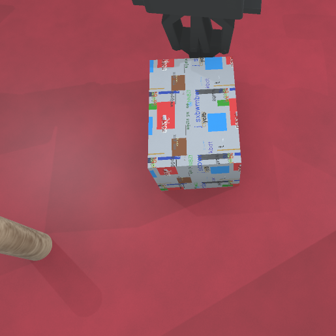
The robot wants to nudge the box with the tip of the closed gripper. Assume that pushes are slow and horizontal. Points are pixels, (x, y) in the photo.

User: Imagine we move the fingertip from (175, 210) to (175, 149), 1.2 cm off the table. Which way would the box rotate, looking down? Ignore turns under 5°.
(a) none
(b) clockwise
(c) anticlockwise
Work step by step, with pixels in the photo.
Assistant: In the photo, it goes mostly up.
The center of mass is at (196, 125). Projected to the push's height, it's at (197, 133).
The push's line passes left of the center of mass.
Pushing up, left of the center of mass, turns it clockwise.
Answer: b
